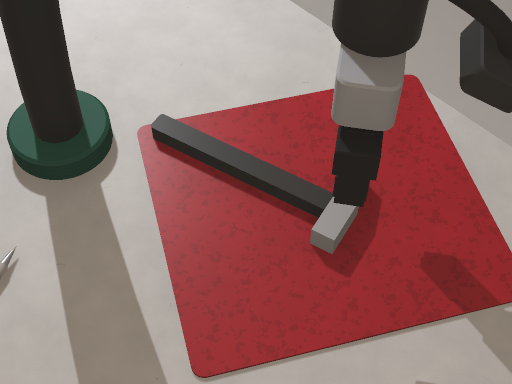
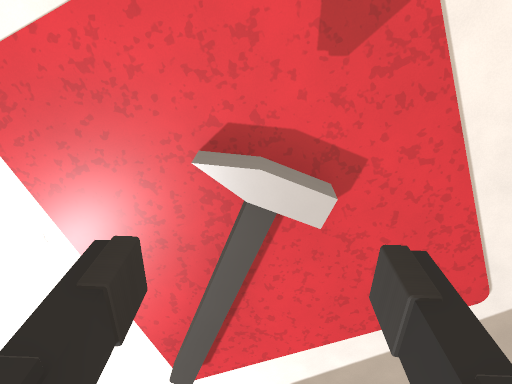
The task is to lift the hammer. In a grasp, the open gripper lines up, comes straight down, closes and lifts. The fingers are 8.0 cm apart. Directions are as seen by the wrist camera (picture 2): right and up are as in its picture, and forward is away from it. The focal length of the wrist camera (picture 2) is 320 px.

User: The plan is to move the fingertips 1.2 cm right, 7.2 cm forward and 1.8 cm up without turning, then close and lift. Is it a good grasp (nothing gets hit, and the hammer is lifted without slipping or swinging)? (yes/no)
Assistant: yes

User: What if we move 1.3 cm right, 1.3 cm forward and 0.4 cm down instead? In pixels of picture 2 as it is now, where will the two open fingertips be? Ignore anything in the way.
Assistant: [190, 266] and [396, 274]

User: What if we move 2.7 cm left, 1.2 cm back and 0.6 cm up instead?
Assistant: [42, 255] and [300, 264]
